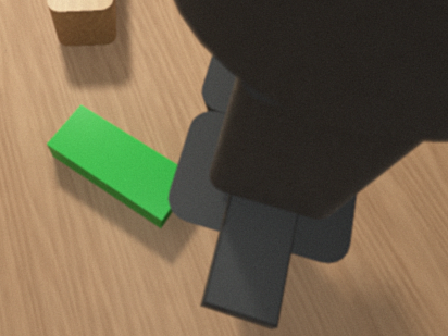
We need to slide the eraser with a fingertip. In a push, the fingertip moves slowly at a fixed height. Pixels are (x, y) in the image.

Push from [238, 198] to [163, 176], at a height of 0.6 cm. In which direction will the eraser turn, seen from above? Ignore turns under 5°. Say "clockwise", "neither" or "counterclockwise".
neither
